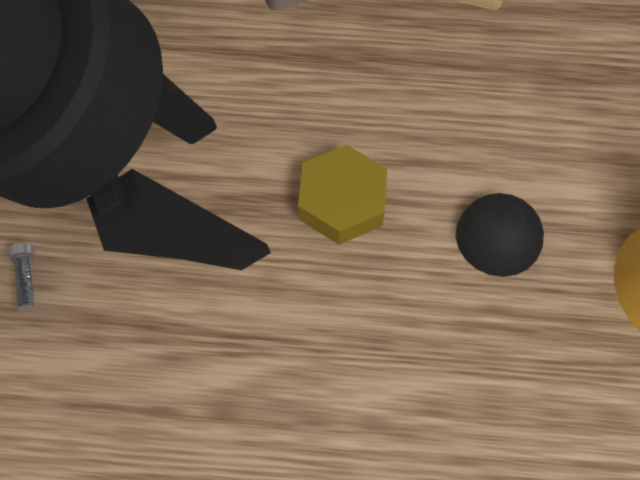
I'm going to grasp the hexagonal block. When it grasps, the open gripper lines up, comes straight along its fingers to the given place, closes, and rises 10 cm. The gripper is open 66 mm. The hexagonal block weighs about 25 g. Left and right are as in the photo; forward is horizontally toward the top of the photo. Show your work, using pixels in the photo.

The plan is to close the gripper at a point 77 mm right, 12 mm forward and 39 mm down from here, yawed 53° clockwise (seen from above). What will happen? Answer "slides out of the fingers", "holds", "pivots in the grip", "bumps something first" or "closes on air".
Open fingertips: [357, 259] and [418, 160]
Their height above the table: 15 mm
Way in: clear.
The fingers overlap it by 5 mm from their tips.
They meet a corner or a slope.
That's too steep for friction to hold.
Answer: slides out of the fingers
